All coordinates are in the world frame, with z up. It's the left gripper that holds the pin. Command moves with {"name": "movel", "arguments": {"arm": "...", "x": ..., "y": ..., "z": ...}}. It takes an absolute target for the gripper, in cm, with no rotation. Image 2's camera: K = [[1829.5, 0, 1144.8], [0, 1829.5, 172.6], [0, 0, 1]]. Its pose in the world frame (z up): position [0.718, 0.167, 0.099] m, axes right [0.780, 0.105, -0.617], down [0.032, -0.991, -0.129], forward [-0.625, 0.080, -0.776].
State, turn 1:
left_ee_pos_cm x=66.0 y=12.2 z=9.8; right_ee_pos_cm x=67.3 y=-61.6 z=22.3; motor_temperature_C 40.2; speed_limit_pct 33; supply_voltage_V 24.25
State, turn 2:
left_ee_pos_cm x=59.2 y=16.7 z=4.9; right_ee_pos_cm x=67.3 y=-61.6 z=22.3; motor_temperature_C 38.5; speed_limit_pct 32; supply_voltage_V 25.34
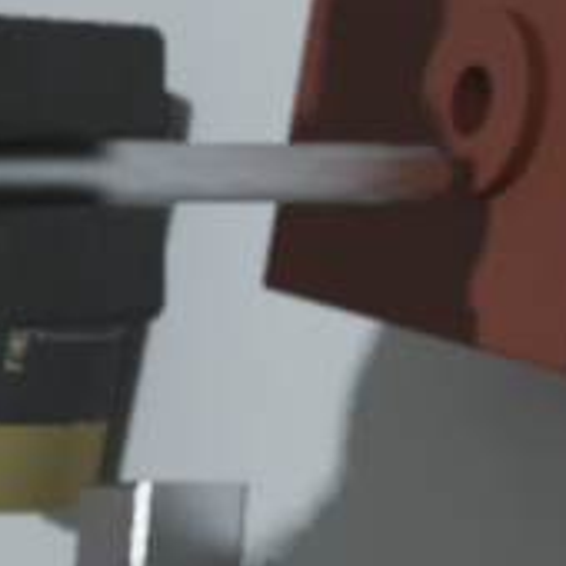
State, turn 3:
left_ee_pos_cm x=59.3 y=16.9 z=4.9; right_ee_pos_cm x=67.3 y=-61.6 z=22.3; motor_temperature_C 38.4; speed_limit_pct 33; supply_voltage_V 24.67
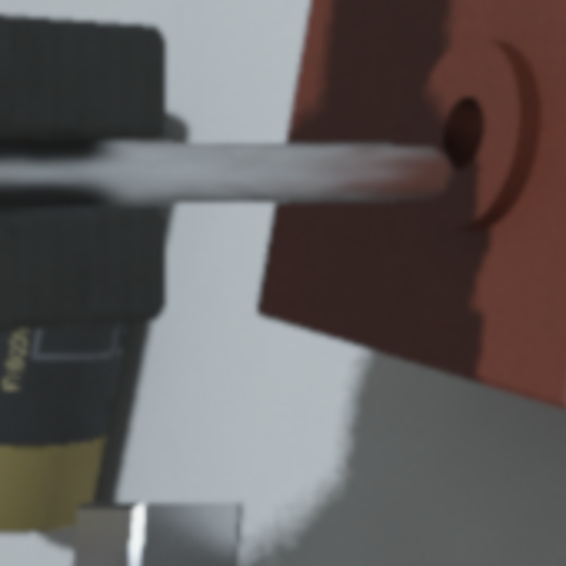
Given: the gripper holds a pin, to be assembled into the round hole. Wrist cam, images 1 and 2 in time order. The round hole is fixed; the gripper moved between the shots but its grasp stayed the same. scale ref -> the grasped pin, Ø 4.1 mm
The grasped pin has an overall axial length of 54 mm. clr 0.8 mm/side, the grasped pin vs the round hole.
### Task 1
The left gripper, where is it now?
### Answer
x=59.3 y=16.9 z=4.9
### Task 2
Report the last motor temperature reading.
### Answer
38.4 C
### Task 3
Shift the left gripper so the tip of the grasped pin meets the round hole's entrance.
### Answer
{"name": "movel", "arguments": {"arm": "left", "x": 59.2, "y": 17.2, "z": 4.7}}
